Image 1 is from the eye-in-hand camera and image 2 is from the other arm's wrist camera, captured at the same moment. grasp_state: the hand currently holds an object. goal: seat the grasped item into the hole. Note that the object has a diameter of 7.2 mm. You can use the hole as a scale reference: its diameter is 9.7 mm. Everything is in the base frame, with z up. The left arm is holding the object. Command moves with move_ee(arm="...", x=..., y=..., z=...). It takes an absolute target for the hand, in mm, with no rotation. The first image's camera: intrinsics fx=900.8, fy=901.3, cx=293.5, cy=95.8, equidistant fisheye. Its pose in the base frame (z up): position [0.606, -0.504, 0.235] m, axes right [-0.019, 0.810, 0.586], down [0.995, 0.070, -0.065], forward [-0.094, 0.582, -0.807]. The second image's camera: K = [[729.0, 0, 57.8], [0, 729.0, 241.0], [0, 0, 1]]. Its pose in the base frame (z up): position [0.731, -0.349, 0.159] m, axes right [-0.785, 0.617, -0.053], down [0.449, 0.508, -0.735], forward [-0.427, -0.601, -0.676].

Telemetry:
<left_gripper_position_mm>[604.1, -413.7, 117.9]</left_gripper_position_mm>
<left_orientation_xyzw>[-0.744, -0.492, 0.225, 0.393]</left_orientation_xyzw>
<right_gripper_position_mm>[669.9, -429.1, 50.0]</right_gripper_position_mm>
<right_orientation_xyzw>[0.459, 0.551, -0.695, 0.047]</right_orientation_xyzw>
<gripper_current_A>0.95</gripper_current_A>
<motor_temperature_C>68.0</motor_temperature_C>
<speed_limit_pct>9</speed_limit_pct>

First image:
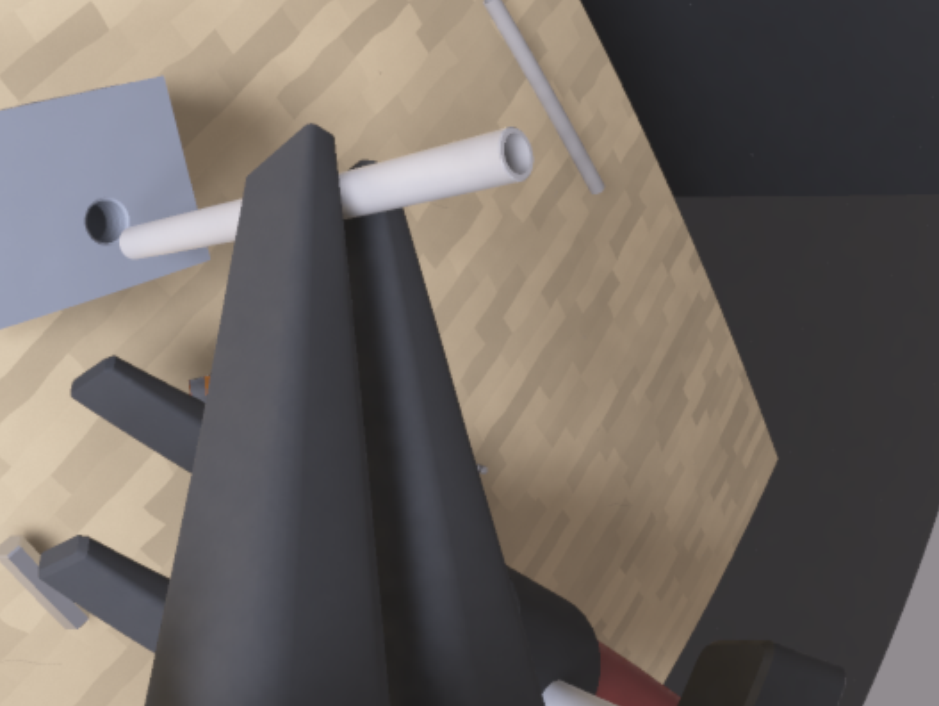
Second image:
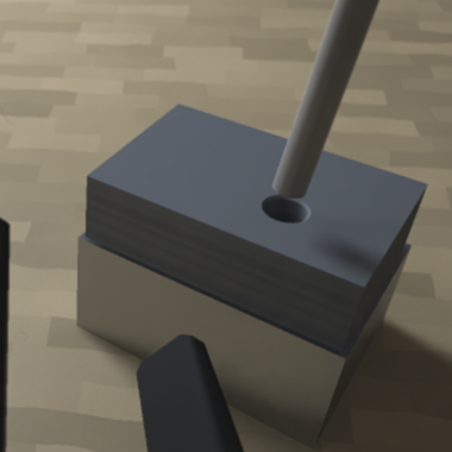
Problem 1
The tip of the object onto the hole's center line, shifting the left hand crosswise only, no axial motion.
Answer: move_ee(arm="left", x=599.3, y=-416.2, z=117.5)
